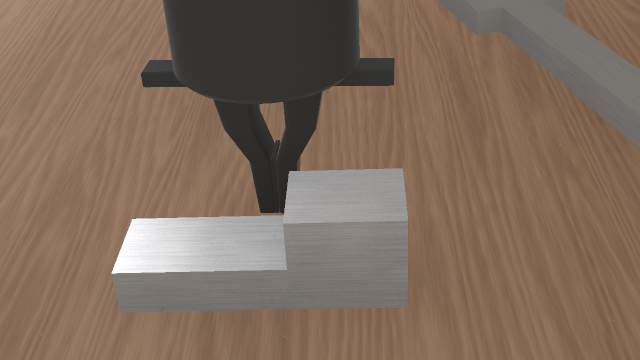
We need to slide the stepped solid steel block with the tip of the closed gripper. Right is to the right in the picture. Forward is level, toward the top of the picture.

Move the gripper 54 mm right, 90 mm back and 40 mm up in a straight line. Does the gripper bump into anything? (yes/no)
yes
